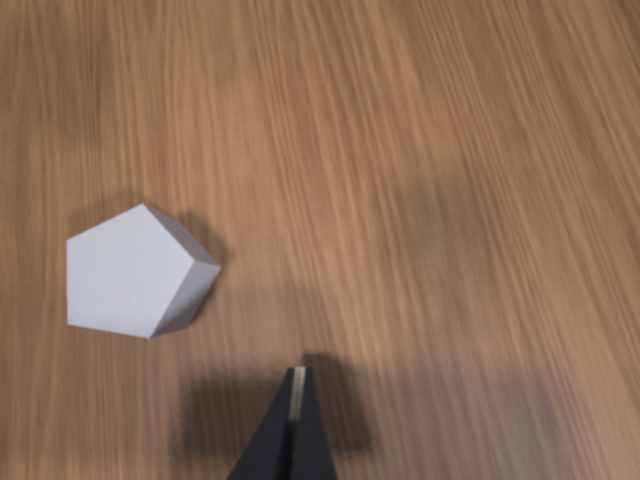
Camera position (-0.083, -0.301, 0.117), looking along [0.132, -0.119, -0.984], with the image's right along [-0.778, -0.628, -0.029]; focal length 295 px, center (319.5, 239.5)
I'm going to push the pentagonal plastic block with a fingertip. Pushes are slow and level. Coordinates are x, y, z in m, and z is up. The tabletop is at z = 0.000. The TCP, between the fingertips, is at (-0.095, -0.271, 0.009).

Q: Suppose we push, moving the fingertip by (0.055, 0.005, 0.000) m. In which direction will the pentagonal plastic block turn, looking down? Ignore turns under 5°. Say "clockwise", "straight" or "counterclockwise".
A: straight
